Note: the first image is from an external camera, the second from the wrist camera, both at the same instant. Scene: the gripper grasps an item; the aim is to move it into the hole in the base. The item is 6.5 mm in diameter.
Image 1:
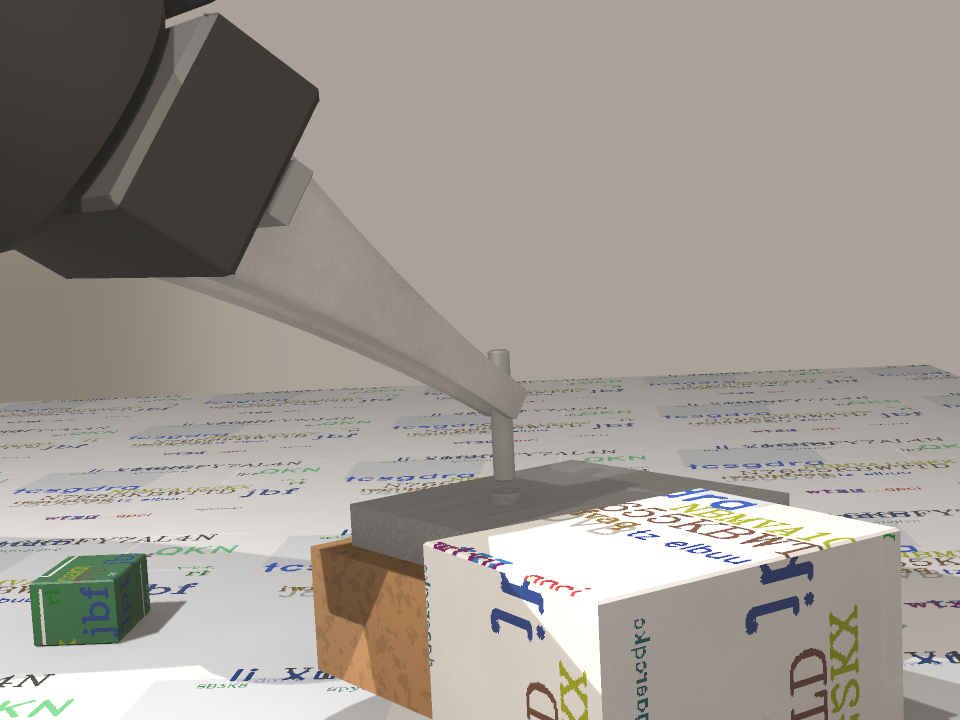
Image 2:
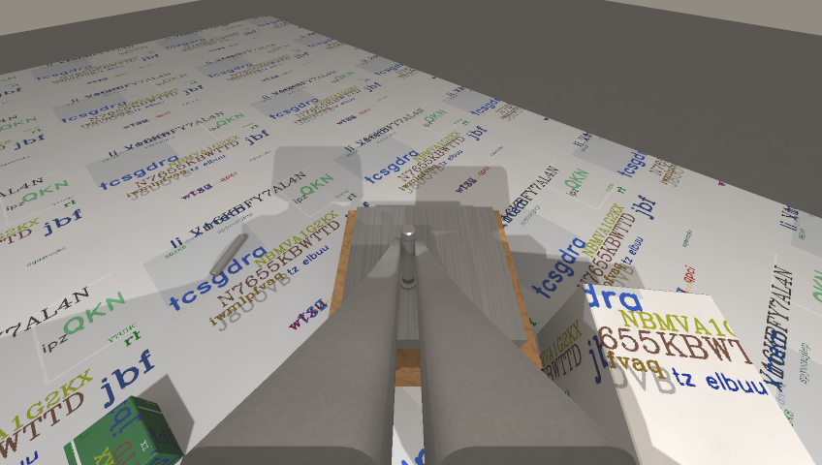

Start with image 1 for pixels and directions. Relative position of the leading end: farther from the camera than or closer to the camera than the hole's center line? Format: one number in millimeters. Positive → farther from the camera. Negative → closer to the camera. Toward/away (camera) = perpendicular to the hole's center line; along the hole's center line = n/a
0
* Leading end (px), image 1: (504, 480)
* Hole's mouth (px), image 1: (505, 491)
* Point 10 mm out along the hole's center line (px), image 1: (503, 458)
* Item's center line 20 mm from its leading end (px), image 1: (501, 414)
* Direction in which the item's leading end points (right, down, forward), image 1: [0.05, 0.99, 0.10]
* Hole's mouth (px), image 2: (408, 278)
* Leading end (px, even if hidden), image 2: (408, 275)
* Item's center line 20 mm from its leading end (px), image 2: (408, 254)
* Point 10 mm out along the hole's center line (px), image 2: (408, 269)
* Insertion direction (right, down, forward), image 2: [0.00, 0.65, 0.76]
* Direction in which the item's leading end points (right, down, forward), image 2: [0.00, 0.65, 0.76]
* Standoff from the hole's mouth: 3 mm
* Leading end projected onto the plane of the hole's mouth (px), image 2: (408, 278)
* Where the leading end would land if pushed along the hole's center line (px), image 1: (505, 491)
